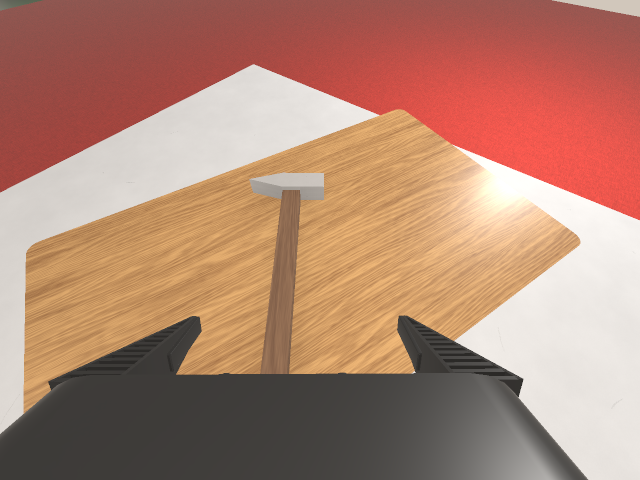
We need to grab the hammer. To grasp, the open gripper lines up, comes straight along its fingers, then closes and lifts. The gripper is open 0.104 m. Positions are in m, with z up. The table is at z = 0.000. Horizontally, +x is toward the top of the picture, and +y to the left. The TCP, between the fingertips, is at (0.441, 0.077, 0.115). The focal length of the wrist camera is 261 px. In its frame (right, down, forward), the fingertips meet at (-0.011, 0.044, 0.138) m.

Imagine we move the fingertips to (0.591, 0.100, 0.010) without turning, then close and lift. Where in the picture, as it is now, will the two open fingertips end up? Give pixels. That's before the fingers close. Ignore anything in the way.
(246, 220) and (334, 219)

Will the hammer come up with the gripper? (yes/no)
yes

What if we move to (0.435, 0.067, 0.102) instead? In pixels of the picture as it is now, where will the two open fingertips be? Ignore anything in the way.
(225, 341) and (412, 340)

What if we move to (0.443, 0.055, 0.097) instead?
(250, 328) and (425, 327)

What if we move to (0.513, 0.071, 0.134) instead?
(228, 197) and (396, 197)

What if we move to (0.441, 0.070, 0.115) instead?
(214, 323) and (411, 322)

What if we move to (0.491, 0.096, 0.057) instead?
(220, 281) and (347, 281)

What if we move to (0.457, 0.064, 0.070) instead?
(249, 317) and (395, 316)

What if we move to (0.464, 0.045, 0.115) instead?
(267, 282) and (446, 281)

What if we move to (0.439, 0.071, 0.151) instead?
(181, 301) and (434, 300)
